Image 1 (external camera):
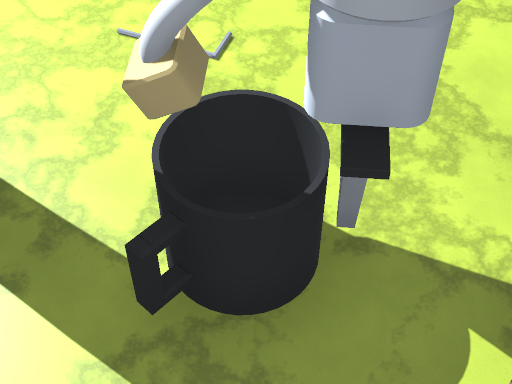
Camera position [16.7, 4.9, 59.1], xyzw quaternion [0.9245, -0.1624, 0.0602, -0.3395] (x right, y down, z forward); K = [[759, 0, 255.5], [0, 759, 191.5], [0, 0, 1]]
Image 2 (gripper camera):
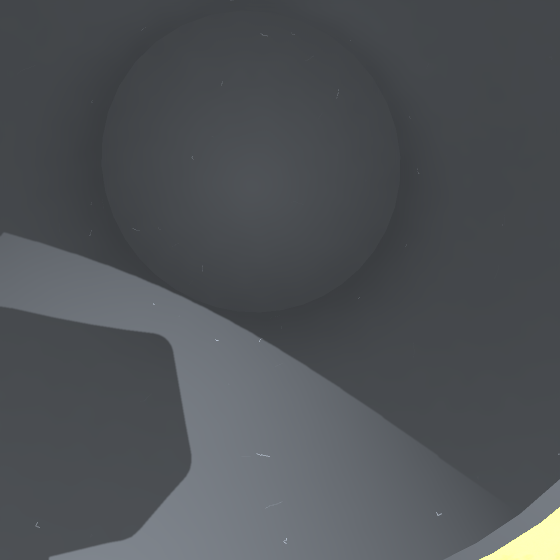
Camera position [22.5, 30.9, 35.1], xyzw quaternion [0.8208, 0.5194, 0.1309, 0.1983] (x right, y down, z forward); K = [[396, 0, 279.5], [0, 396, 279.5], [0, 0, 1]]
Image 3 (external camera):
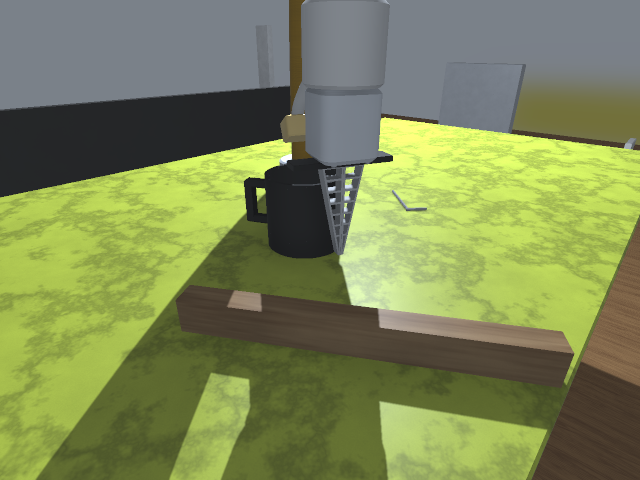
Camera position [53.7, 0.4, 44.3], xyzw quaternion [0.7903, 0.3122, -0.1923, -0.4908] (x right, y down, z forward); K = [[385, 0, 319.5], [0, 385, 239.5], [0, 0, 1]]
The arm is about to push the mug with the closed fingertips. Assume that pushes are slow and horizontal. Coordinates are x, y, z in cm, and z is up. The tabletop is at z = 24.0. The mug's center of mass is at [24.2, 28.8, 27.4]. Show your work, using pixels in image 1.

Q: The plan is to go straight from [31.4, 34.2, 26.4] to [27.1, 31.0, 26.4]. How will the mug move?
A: Center of mass: [234, 217]
Path: [319, 130] to [271, 187]
The line of the push goes through the center of mass.
That leaves almost no lever to turn it.
Answer: It slides along with almost no turn.
